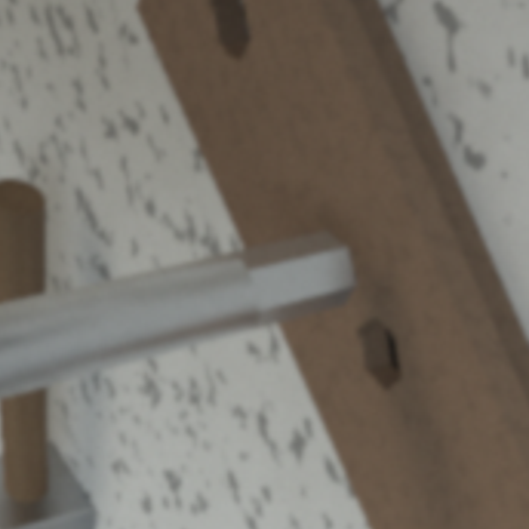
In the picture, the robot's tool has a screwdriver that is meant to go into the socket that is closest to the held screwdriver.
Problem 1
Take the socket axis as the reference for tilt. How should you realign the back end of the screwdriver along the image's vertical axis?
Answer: Tilt it up
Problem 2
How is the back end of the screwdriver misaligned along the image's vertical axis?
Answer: Tilted down
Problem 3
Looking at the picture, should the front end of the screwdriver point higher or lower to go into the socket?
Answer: lower
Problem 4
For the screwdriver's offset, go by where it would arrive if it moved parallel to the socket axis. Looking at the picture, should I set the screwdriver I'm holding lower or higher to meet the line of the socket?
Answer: lower
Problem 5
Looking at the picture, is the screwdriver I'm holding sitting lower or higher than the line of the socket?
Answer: higher
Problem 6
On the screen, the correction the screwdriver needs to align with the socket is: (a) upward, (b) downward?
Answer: (b) downward
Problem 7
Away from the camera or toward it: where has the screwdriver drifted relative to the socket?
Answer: Toward it
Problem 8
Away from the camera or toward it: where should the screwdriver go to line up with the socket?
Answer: Away from it
